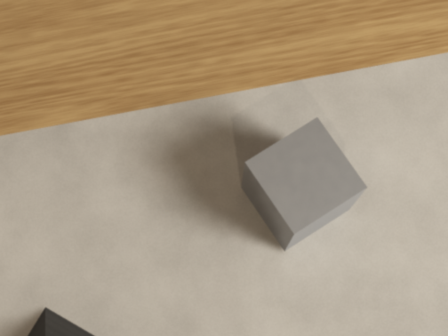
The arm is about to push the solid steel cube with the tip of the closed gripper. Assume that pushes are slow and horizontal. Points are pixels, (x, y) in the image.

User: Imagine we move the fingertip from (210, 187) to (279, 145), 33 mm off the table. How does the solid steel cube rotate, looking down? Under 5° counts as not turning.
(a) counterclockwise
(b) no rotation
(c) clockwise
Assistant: c
